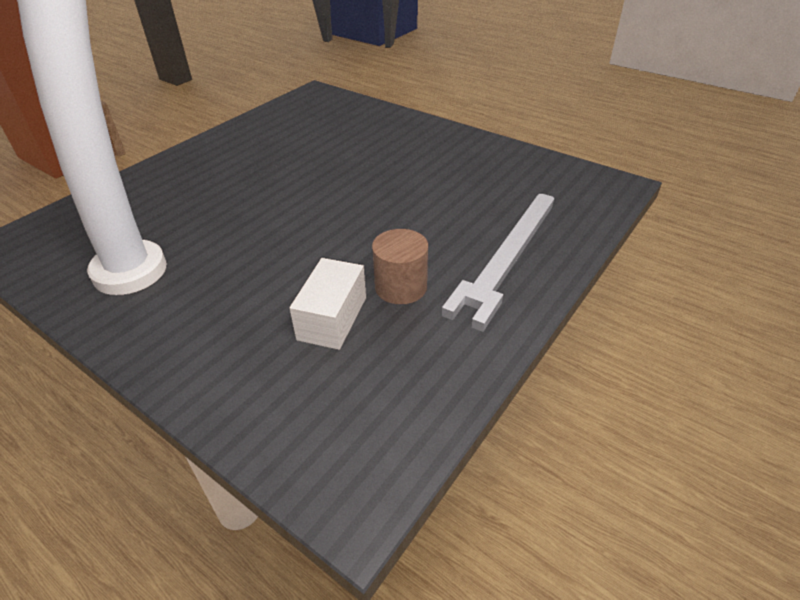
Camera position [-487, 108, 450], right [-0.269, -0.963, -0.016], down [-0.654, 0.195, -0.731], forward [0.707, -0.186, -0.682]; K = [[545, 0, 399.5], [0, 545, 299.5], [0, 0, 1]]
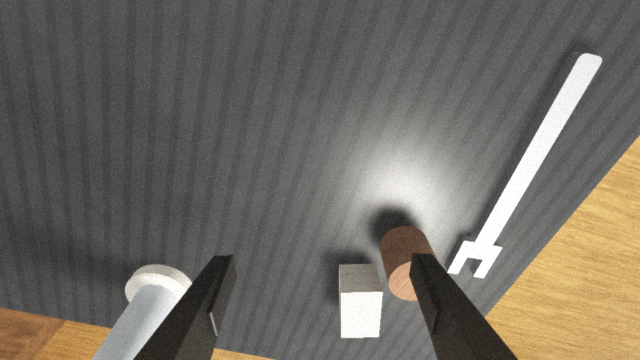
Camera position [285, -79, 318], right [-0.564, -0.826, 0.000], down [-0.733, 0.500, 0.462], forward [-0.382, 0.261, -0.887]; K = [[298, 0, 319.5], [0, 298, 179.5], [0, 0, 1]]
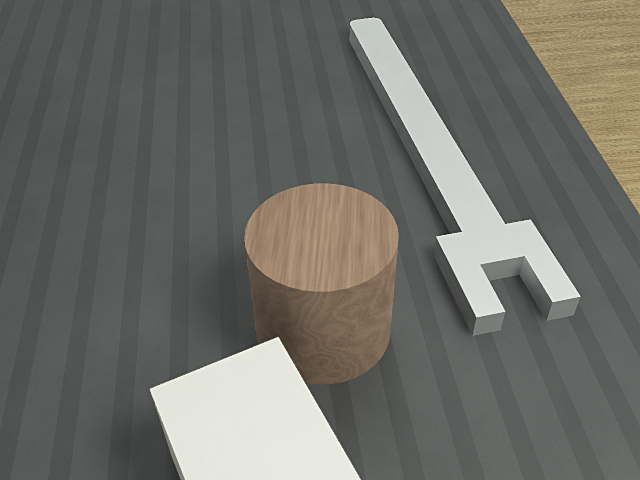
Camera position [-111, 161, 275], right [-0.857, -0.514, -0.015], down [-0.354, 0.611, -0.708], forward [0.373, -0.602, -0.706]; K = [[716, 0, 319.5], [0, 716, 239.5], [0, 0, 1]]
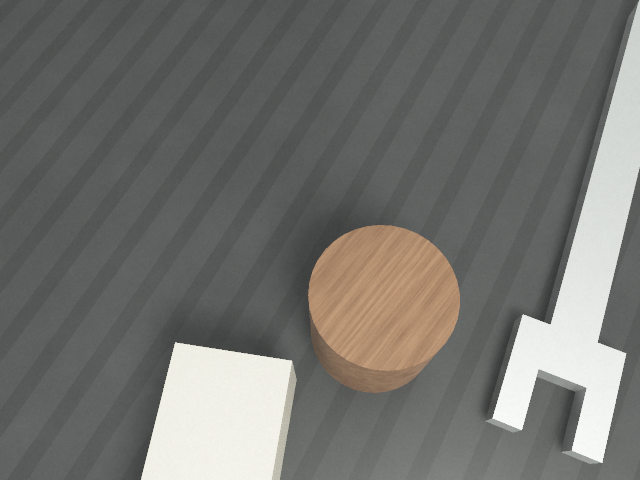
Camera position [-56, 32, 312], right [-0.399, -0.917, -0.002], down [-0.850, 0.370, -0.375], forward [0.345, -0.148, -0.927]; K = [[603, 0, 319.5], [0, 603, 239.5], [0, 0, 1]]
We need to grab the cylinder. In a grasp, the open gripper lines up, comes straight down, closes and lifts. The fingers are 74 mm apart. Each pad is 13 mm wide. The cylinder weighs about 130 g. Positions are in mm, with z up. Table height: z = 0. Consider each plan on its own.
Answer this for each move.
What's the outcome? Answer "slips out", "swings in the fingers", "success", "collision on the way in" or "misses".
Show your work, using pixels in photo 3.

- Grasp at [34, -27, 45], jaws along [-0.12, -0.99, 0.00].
Open fingertips: [212, 280] and [317, 190]
Their height above the table: 45 mm
Way in: clear.
The fingers overlap it by 19 mm from their tips.
They meet a corner or a slope.
That's too steep for friction to hold.
Answer: slips out

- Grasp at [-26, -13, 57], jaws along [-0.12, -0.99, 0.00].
Open fingertips: [313, 342] and [418, 232]
Their height above the table: 57 mm
Way in: clear.
The fingers overlap it by 7 mm from their tips.
They meet a corner or a slope.
That's too steep for friction to hold.
Answer: slips out

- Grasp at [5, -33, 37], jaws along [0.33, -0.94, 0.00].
Open fingertips: [311, 322] and [342, 206]
Their height above the table: 37 mm
Way in: a finger hits the cylinder at [295, 280].
Answer: collision on the way in
